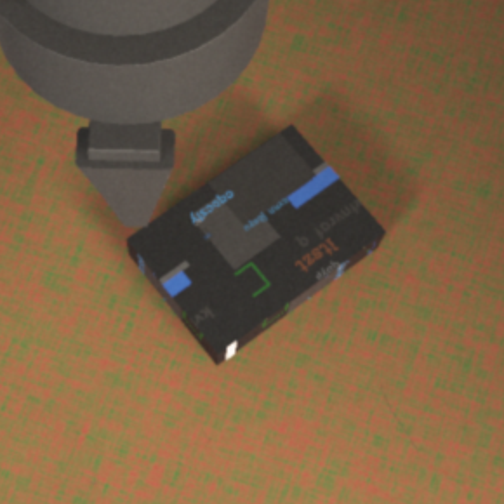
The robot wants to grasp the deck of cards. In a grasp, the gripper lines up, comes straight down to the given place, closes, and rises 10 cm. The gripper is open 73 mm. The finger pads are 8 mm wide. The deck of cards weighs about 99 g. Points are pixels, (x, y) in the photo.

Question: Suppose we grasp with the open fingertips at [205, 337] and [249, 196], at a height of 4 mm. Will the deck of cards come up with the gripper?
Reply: No
